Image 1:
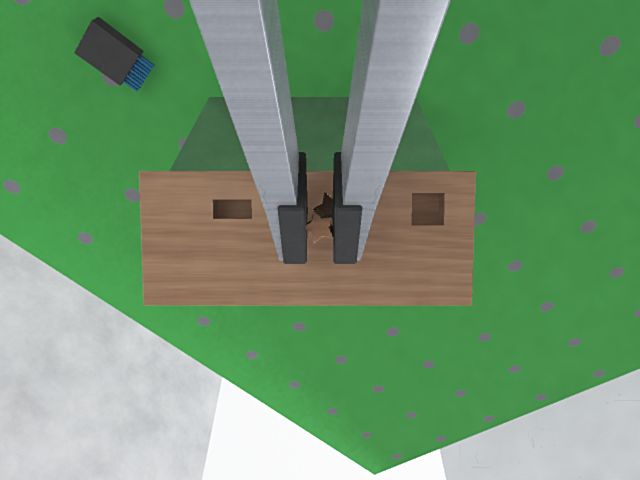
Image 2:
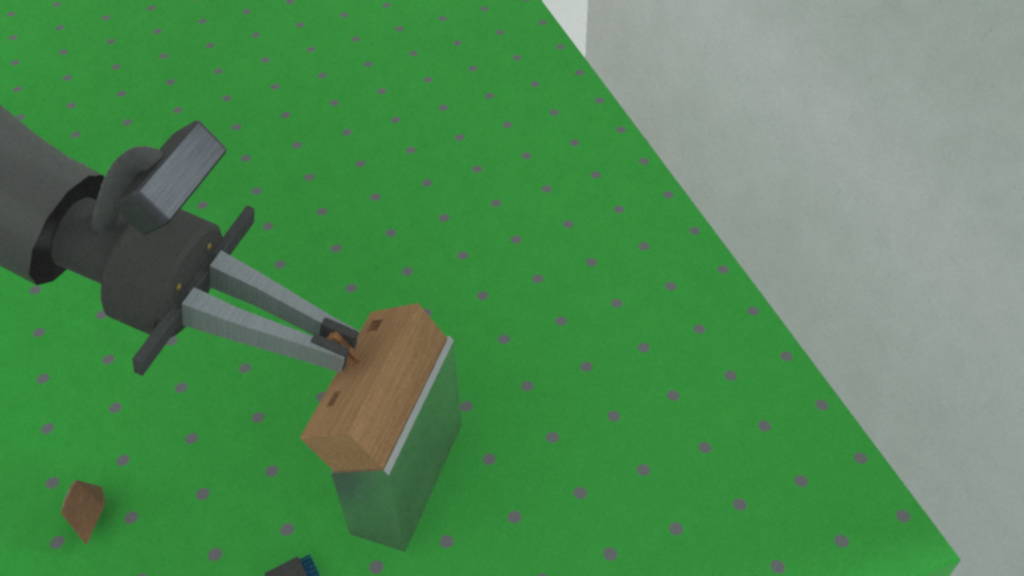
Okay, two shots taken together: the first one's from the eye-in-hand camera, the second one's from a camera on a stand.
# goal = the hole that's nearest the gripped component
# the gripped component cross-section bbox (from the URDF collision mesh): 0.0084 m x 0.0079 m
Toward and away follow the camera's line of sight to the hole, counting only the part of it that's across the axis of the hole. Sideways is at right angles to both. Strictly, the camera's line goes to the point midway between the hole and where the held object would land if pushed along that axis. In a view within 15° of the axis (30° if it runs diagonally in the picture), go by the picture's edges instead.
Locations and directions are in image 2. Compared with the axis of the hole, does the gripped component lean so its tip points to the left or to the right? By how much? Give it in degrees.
2° right
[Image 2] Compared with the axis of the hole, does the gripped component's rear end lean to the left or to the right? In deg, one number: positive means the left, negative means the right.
2
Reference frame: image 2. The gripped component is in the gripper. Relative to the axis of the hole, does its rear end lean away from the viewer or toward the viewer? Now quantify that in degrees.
1° toward
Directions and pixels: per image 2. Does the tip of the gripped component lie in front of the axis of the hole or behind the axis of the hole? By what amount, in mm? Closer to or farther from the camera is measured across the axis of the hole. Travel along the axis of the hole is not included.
4.5 mm in front
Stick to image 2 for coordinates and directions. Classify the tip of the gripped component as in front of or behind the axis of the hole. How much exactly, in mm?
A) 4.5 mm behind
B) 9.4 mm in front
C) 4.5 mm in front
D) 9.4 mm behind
C
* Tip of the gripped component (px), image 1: (322, 222)
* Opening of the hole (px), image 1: (330, 209)
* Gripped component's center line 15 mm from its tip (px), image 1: (320, 225)
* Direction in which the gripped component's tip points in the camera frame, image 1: [0.04, -0.09, 1.00]
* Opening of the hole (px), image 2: (354, 361)
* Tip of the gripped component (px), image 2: (355, 361)
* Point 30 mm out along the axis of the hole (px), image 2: (325, 328)
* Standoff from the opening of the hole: 2.2 mm
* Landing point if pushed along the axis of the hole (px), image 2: (357, 363)
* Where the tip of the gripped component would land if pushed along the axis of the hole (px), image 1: (322, 221)
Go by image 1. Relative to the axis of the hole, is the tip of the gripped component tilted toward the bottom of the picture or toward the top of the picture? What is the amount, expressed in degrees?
0°
